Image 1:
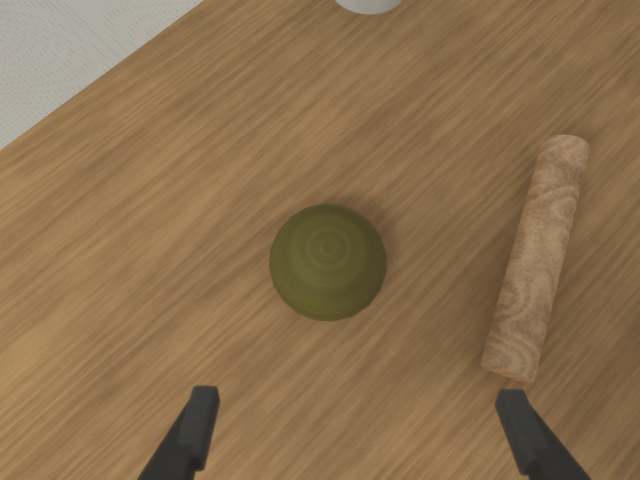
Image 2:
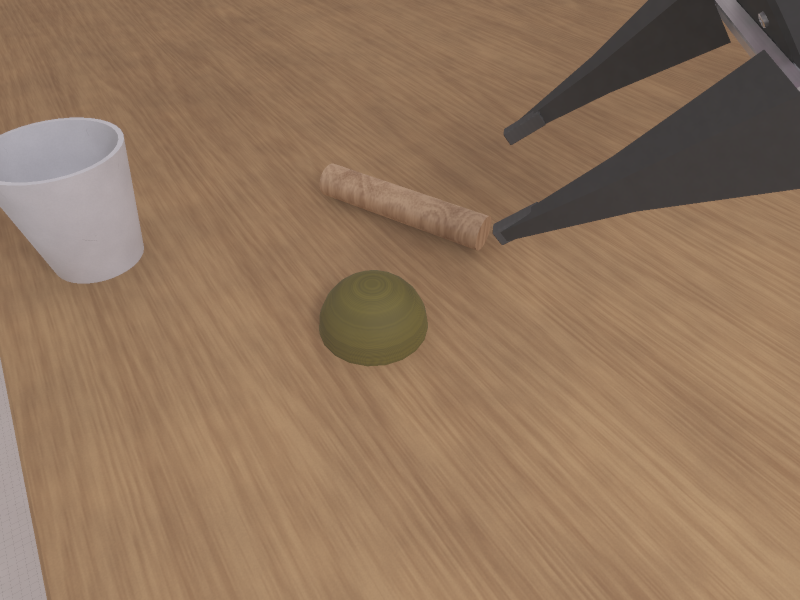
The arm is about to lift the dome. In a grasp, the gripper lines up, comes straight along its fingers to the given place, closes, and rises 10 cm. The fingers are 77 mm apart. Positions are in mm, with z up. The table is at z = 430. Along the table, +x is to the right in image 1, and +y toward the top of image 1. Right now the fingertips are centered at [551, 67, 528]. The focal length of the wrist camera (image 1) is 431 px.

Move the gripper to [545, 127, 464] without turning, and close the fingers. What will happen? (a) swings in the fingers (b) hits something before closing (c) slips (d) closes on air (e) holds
d

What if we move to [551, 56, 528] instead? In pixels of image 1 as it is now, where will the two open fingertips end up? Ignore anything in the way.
[217, 433] and [500, 437]

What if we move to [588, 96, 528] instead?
[347, 289] and [607, 292]

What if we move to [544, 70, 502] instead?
[217, 377] and [444, 380]

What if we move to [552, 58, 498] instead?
[239, 414] and [464, 417]

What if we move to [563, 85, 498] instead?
[274, 333] and [489, 335]

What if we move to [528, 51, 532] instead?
[123, 457] and [419, 460]

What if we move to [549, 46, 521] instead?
[214, 469] and [487, 472]
